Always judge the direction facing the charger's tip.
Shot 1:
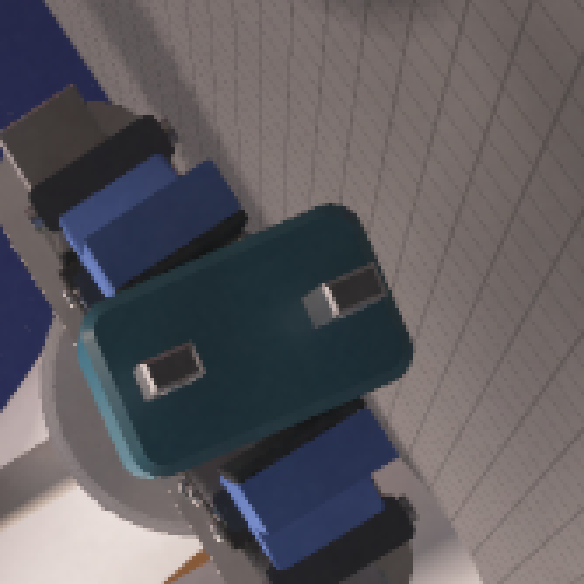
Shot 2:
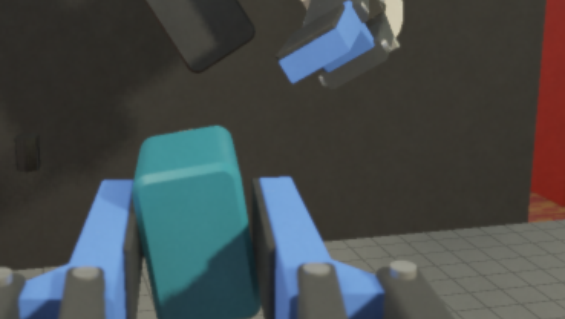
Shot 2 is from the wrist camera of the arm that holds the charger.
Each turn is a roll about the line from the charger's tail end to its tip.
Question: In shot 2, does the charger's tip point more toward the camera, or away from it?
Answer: Away

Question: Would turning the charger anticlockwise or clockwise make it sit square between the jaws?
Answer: Anticlockwise
